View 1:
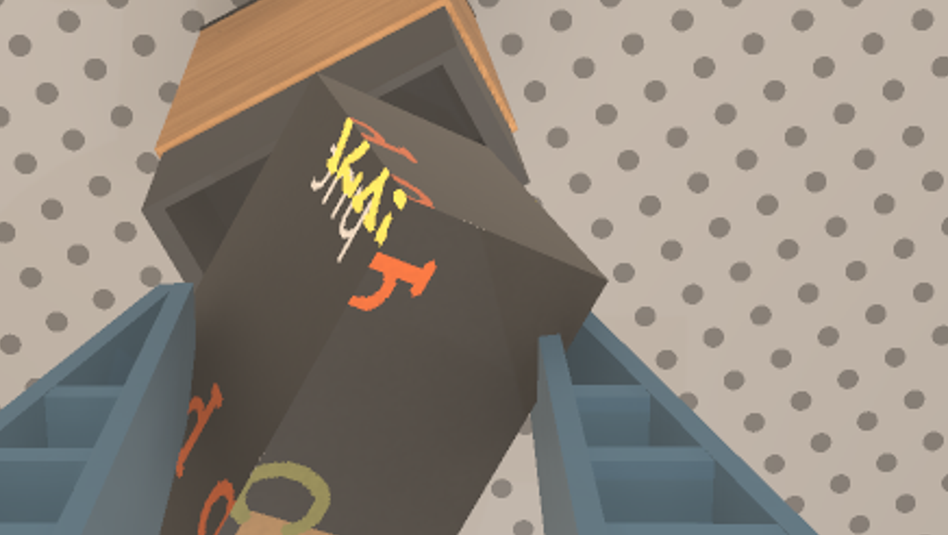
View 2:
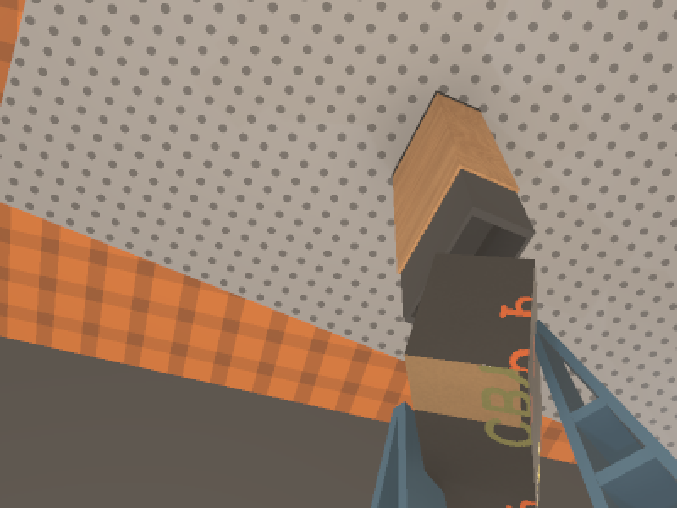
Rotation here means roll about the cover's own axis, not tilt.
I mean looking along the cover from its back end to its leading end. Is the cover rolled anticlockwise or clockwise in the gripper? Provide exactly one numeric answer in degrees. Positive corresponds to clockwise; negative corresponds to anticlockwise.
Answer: 31
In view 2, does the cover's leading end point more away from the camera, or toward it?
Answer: away
